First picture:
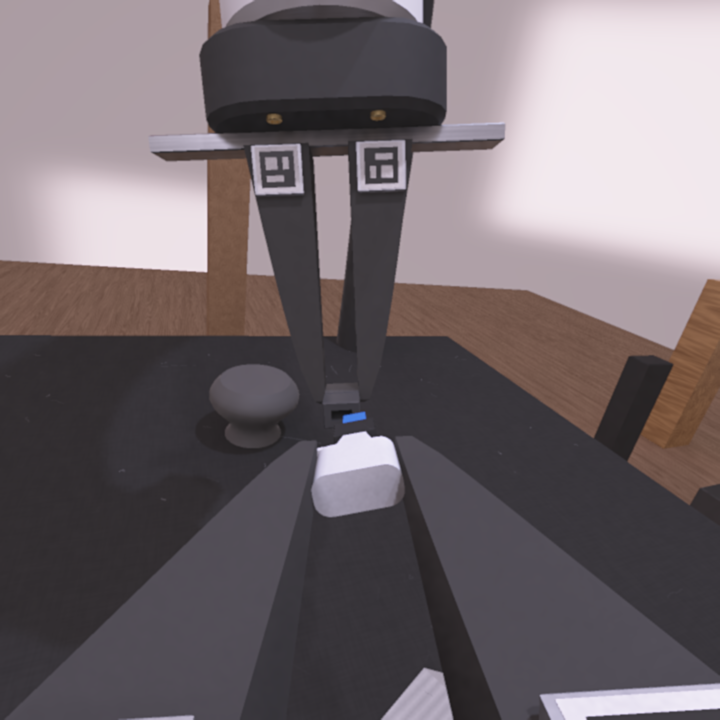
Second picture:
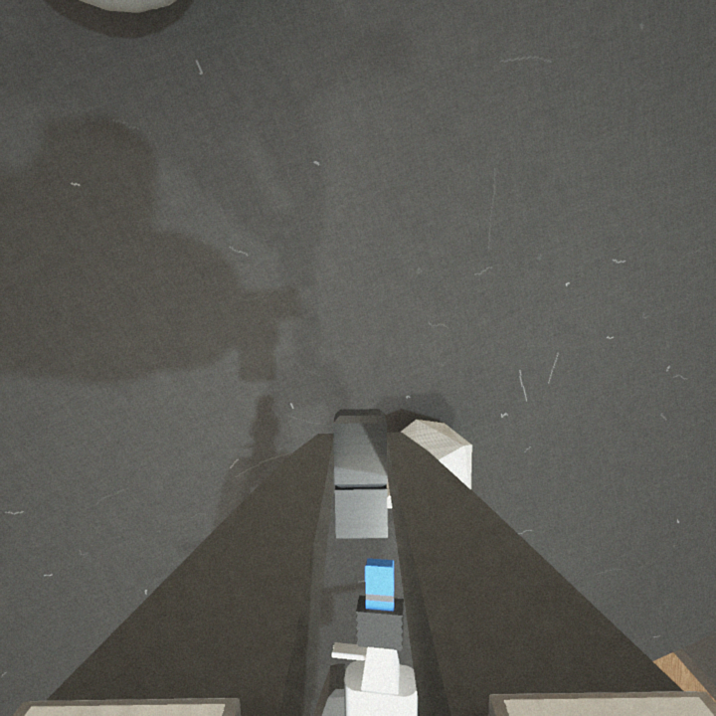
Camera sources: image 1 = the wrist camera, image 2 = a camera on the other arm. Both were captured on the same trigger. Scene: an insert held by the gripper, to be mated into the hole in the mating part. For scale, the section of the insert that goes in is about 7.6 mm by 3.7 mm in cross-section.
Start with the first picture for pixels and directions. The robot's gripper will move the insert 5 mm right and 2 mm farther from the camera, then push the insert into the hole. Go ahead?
No. That move goes the wrong way. Twist the insert 8 deg clockwise, as seen from its rear end. Shift the insert 5 mm left and 2 mm farther from the camera. Then push it straight in.

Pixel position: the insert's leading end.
(355, 418)

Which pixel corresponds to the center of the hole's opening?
(341, 415)

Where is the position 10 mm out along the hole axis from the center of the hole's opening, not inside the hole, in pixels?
(341, 423)

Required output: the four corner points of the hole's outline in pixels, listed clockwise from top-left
(330, 410), (352, 409), (352, 420), (331, 421)

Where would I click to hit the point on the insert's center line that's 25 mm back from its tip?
(356, 444)

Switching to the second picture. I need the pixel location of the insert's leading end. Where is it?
(379, 562)

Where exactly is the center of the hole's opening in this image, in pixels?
(361, 529)

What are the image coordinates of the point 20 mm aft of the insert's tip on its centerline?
(380, 627)

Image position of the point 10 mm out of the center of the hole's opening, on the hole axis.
(362, 562)

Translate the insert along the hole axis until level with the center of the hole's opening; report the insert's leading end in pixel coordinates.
(379, 531)

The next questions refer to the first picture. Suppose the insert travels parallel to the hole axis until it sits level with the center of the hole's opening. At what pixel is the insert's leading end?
(354, 411)
